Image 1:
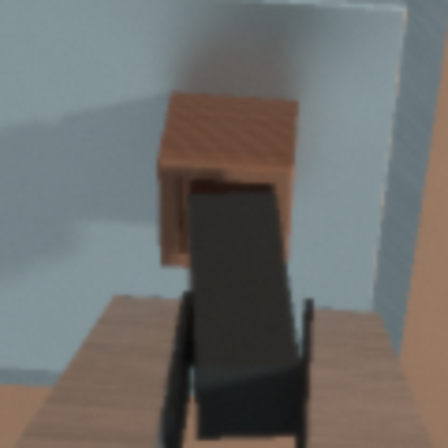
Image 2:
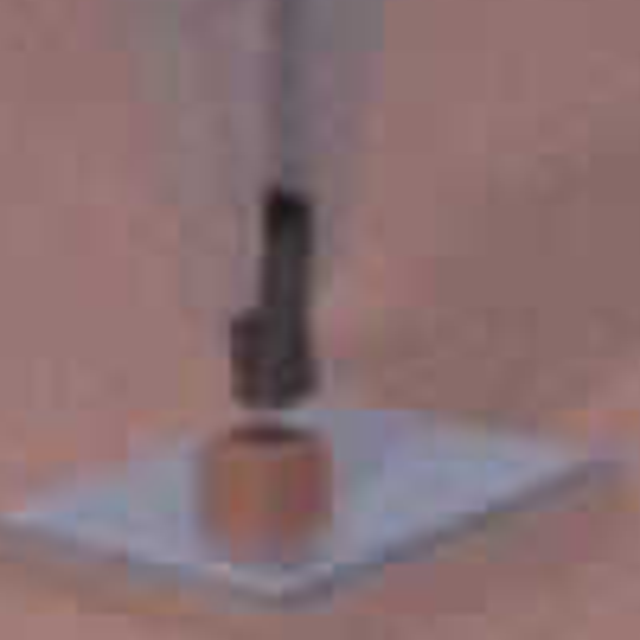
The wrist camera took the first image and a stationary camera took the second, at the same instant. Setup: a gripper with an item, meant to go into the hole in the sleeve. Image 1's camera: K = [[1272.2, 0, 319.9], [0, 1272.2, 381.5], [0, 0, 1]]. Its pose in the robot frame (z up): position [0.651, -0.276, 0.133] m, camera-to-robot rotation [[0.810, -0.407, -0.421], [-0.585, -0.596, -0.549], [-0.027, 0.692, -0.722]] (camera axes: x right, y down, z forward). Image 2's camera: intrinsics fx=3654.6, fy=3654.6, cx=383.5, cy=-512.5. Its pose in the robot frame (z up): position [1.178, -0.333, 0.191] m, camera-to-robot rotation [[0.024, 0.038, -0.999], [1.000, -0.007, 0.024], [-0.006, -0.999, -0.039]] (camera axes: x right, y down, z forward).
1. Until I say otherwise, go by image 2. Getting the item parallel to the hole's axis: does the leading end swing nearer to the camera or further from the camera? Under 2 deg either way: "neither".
nearer
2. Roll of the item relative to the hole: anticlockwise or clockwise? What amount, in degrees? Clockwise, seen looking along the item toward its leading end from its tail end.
0 deg
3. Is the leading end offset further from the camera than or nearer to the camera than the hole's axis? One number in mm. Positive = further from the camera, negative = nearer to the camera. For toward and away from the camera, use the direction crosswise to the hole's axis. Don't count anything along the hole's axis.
-3.7
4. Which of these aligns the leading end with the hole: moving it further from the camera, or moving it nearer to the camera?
further
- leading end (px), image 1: (231, 229)
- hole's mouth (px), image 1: (224, 221)
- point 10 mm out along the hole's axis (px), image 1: (216, 275)
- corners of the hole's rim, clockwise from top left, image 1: (176, 178), (273, 185), (269, 261), (177, 255)
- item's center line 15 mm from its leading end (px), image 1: (239, 318)
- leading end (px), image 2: (276, 398)
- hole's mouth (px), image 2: (261, 434)
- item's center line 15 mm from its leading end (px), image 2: (267, 310)
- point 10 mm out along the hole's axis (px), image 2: (261, 374)
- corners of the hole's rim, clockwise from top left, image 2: (214, 436), (257, 420), (309, 432), (265, 448)
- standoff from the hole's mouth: 7.0 mm
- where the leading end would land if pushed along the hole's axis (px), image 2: (276, 441)
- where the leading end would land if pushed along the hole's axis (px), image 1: (236, 192)
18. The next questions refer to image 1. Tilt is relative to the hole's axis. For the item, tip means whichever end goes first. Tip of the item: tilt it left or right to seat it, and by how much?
Right by 8°
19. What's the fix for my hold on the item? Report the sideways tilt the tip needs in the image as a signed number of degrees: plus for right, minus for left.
8°
